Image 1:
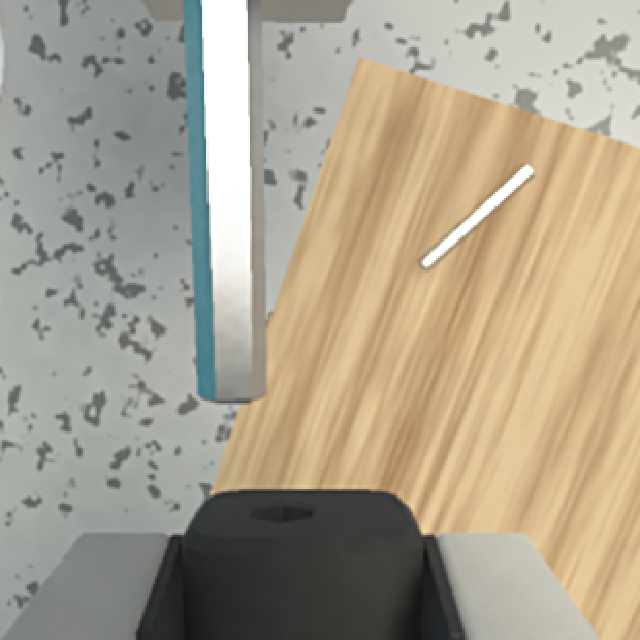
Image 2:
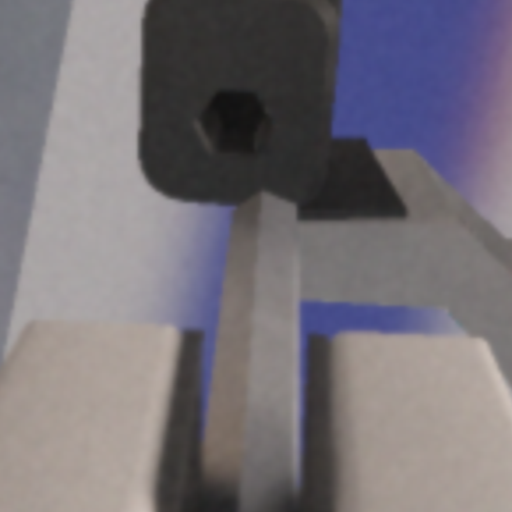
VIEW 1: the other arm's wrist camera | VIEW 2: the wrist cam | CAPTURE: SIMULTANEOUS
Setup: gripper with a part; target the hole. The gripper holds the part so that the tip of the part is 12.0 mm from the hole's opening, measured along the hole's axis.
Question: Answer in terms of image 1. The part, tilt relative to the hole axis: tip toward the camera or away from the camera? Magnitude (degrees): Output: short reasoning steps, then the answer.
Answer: Tip at [232, 398]
30 mm back along its center line: [223, 45]
If it were straight, that would be at [225, 50]
The difference has a component of 5.4 px toward the camera
At about 4.36 px/mm, that's 5.4 / 4.36 = 1.2 mm
Its rear end leans asin(1.2 / 30) = 2° that way, so its tip points away from the camera
=> away, 2°
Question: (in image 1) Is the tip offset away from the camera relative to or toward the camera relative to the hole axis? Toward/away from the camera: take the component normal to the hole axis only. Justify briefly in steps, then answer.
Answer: Image 1: tip at [232, 398], hole at [280, 510]
Image 2: tip at [265, 222], hole at [235, 124]
Let g be the gap along the axis, d the offset away from image 1's camera, and s the offset to the right in image 1
s ≈ -4.5 mm
In image 1 it looks 10.4 mm out along the axis: 0.96 g + 0.29 d + 0.01 s = 10.4
In image 2 it looks 4.8 mm across the axis (right is positive): -0.97 d - 0.25 s = 4.8
Solving: g = 12.0 mm, d = -3.8 mm
=> toward
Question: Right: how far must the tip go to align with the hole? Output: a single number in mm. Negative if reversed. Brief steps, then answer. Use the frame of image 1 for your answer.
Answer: Tip at [232, 398], hole at [280, 510]
Gap along the axis ≈ 12.0 mm
Pushed straight in, it lands at [235, 523]
Its miss has a component of 45.6 px left
Scale that way ≈ 10.17 px/mm
Offset = 45.6 / 10.17 = 4.5 mm
=> 4.5
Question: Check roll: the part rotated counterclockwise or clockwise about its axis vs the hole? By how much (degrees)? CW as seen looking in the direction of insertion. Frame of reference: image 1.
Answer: clockwise, 20°
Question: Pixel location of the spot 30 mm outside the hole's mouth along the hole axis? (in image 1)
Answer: [278, 203]
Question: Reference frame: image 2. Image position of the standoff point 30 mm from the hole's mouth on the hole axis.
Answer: [197, 274]
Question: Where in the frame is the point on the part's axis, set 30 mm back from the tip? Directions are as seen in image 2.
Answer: [253, 426]
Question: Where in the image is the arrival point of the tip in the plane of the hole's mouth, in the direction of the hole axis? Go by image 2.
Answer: [274, 168]
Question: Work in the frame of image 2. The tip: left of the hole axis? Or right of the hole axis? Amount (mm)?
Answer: right, 4.6 mm
